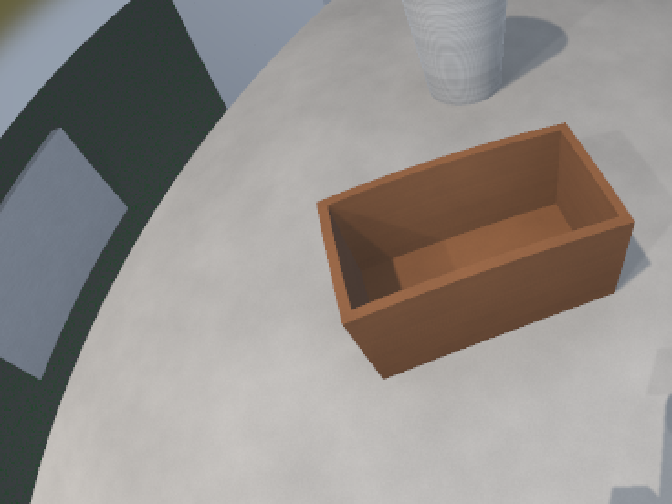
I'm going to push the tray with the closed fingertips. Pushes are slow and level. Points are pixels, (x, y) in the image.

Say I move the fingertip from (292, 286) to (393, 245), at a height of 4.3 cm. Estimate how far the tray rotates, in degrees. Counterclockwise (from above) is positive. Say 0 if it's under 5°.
0

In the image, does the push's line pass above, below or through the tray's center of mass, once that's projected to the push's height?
Through it

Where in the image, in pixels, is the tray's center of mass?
(473, 253)

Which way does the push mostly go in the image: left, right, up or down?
right
